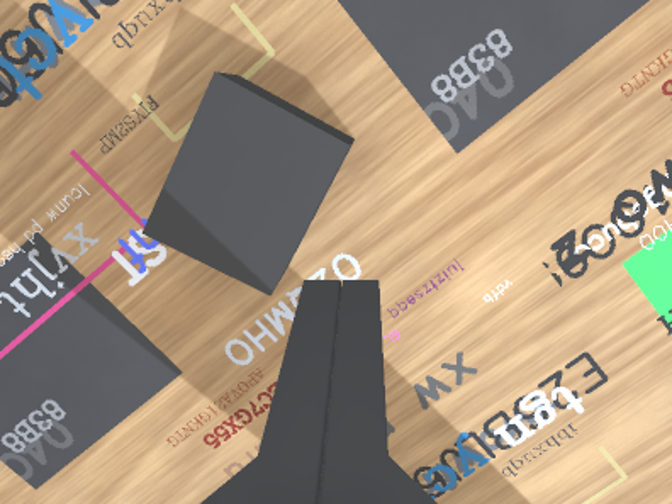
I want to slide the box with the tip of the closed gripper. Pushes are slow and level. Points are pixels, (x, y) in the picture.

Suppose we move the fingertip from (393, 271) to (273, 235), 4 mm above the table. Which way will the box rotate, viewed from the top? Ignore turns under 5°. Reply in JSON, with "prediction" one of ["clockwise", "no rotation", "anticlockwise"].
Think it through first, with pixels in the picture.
In the picture, it goes mostly left.
The center of mass is at (254, 183). Projected to the push's height, it's at (261, 179).
The push's line passes below the center of mass.
Pushing left, below the center of mass, turns it clockwise.
Answer: {"prediction": "clockwise"}
